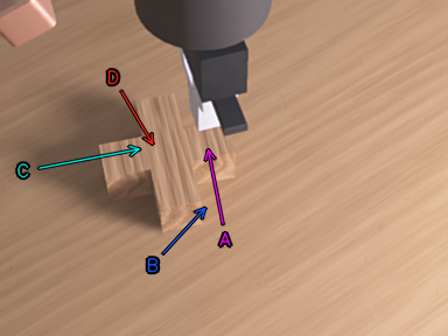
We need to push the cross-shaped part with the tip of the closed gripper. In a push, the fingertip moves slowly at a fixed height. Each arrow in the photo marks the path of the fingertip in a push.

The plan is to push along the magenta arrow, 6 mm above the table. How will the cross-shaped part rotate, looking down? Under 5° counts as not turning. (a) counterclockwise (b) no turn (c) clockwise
a

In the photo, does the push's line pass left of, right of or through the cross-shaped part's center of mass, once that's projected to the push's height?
Right of it

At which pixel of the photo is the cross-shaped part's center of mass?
(168, 161)

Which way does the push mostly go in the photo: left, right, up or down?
up

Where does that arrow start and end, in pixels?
From (222, 223) to (208, 150)
